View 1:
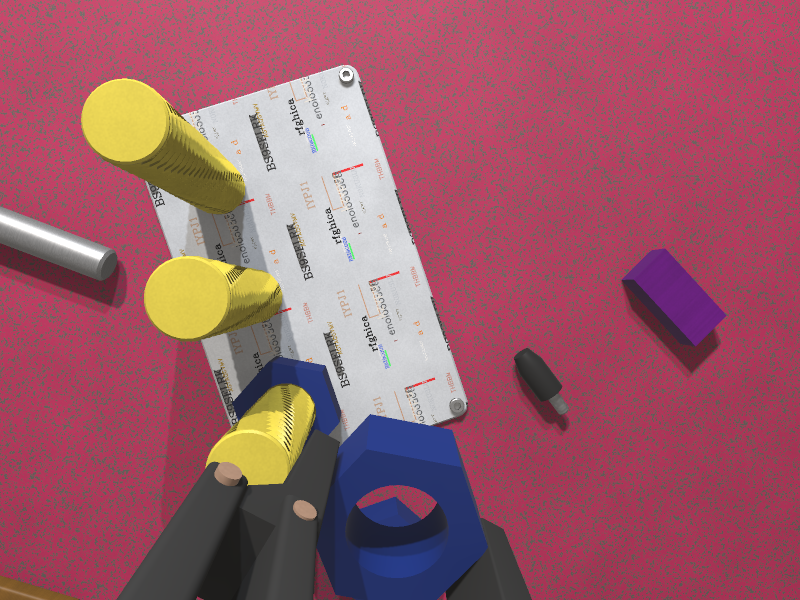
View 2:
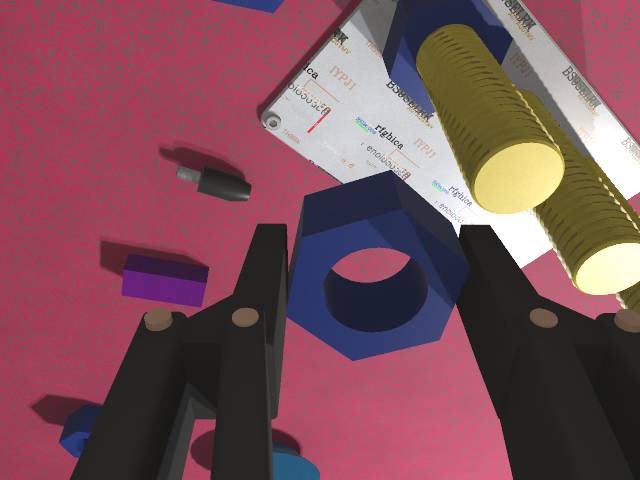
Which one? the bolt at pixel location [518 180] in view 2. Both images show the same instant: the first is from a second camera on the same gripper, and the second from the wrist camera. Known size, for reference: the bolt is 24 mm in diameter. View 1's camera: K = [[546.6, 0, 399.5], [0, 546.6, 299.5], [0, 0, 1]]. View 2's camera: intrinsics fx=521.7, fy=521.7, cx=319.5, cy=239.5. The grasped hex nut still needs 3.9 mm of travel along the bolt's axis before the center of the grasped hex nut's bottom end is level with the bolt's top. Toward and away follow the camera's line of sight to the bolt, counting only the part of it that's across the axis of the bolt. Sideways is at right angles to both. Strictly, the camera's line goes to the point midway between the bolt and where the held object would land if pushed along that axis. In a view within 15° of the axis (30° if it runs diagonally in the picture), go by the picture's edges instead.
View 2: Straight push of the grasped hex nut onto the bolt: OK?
No. Swing the grasped hex nut's tail end 11 deg away from the viewer, pivoting on its leading end. Move the grasped hex nut 41 mm to the right and 1 mm toward the viewer. Then push it straight on.
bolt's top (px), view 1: (247, 472)
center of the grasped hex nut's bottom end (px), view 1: (396, 486)
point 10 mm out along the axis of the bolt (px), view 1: (239, 485)
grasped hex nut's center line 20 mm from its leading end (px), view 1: (396, 531)
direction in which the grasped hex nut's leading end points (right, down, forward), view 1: [-0.01, -0.19, 0.98]
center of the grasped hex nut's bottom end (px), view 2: (368, 245)
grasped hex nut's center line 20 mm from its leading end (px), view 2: (374, 291)
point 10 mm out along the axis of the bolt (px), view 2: (532, 205)
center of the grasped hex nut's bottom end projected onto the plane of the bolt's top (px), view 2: (366, 235)
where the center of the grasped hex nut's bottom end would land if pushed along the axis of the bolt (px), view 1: (395, 481)
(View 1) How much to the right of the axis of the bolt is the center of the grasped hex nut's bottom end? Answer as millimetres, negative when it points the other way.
+40
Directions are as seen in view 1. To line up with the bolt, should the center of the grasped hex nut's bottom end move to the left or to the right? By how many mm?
left, 40 mm
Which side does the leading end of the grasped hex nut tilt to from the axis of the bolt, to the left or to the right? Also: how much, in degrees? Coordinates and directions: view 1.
right, 1 deg
